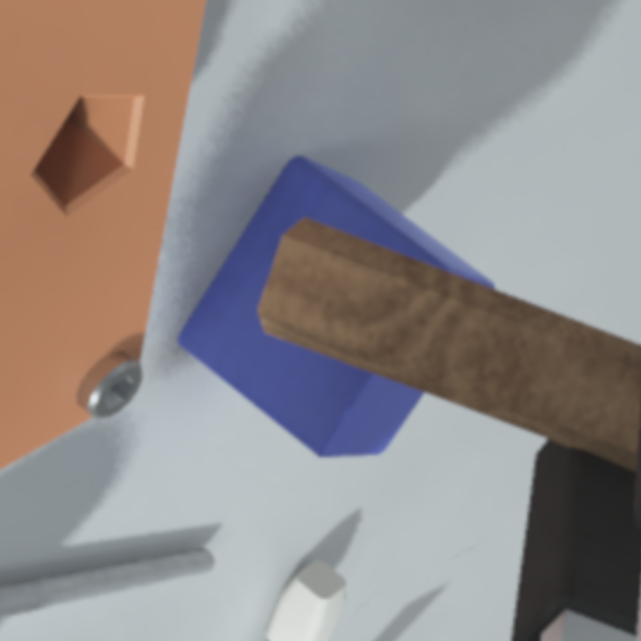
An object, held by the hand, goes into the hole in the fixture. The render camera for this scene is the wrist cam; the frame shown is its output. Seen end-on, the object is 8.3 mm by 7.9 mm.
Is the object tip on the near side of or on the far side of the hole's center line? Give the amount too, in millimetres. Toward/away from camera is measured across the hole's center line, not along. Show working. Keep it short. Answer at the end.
Tip at (280, 274), hole at (92, 151)
Gap along the axis ≈ 13.9 mm
Pushed straight in, it lands at (130, 158)
Its miss has a component of 35.1 px to the far side
Scale that way ≈ 8.65 px/mm
Offset = 35.1 / 8.65 = 4.1 mm
Answer: 4.1 mm to the far side
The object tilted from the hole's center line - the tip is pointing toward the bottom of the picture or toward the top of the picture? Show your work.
Tip at (280, 274)
20 mm back along its center line: (558, 379)
If it were straight, that would be at (510, 452)
The difference has a component of 90.3 px toward the top of the picture
At about 15.09 px/mm, that's 90.3 / 15.09 = 6.0 mm
Its rear end leans asin(6.0 / 20) = 17° that way, so its tip points toward the bottom of the picture
Answer: Down
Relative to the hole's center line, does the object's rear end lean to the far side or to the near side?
Far side
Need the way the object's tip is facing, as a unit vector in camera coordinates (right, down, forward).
[-0.94, -0.35, -0.05]
